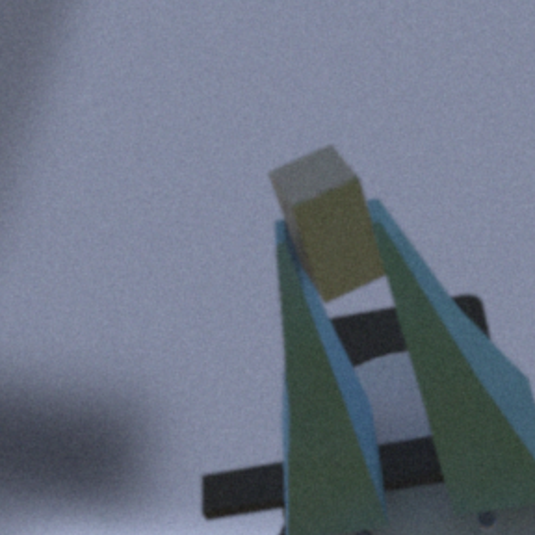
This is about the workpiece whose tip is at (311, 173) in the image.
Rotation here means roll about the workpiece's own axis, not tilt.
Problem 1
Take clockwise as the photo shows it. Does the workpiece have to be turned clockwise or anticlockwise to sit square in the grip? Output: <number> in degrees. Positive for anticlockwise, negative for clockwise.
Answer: -19
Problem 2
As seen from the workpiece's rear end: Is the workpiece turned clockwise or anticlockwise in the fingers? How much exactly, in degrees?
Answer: 19° clockwise
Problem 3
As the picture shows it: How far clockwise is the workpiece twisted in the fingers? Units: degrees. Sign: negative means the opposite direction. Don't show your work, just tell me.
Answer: -19
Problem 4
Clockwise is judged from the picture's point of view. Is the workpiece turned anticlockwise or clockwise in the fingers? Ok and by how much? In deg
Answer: 19° anticlockwise
